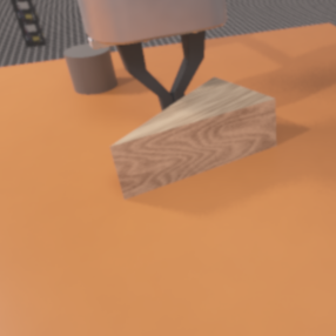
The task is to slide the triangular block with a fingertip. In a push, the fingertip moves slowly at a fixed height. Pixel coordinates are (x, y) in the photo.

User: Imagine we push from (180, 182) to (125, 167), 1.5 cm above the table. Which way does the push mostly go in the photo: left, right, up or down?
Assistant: left

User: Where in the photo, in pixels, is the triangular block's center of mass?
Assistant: (208, 128)

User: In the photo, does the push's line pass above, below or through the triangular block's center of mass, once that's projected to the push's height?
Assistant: Below it

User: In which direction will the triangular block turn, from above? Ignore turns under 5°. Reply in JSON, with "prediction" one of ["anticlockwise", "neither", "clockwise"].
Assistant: {"prediction": "clockwise"}
